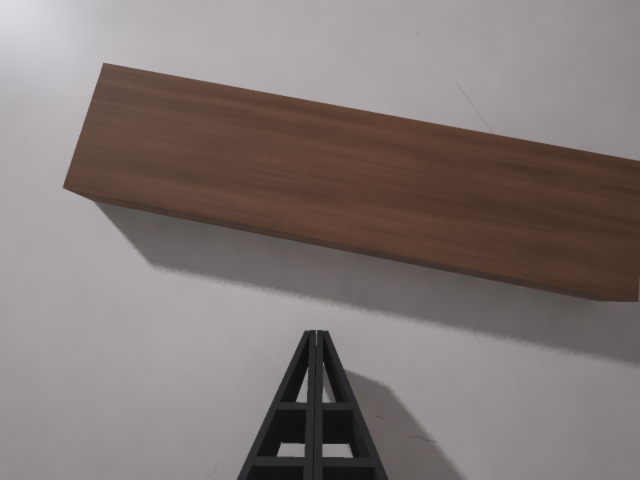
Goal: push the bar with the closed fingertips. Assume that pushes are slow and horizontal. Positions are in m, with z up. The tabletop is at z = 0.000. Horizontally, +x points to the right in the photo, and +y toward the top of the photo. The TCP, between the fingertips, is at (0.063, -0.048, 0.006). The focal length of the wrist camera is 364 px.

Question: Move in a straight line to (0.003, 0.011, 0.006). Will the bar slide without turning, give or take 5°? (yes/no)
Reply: no

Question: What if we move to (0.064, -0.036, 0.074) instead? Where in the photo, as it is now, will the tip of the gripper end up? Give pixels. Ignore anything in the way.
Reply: (317, 302)
